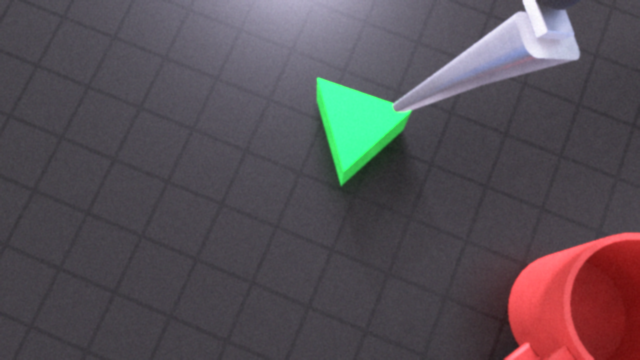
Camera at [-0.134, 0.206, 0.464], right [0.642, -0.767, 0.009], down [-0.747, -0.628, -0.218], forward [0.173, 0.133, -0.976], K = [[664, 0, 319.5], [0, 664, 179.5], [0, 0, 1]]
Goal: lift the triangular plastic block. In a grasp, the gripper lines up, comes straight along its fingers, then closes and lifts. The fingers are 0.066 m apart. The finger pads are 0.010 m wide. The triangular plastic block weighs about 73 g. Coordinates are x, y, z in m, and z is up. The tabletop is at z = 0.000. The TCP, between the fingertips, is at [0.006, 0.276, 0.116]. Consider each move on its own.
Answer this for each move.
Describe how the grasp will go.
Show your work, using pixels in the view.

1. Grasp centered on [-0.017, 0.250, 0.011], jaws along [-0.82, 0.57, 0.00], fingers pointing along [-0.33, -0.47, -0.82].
Open fingertips: [328, 168] and [418, 145]
Their height above the table: 0.011 m
Way in: clear.
The fingers overlap it by 0.045 m from their tips.
Width at the pads: 0.054 m
Once gripped, the pads press on it head-on.
Weight: about 73 g
Center of mass: [355, 129]
The pads can hold that.
Answer: It's held firmly, and lifts cleanly.

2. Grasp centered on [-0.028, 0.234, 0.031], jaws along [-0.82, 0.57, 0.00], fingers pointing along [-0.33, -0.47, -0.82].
Open fingertips: [336, 188] and [430, 163]
Their height above the table: 0.031 m
Way in: clear.
The fingers overlap it by 0.020 m from their tips.
They meet a corner or a slope.
That's too steep for friction to hold.
Answer: It slips out of the fingers as they lift.

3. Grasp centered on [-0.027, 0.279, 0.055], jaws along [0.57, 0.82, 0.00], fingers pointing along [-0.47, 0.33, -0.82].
Open fingertips: [320, 76] and [347, 171]
Their height above the table: 0.055 m
Way in: clear.
Between the pads: nothing. They close 0.013 m to the side of it.
Answer: The fingers miss it, and close on air.

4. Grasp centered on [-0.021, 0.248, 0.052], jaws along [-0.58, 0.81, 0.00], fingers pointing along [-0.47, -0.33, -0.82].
Open fingertips: [325, 144] and [427, 151]
Their height above the table: 0.052 m
Way in: clear.
Between the pads: nothing. They close 0.005 m short of it.
Answer: The fingers miss it, and close on air.
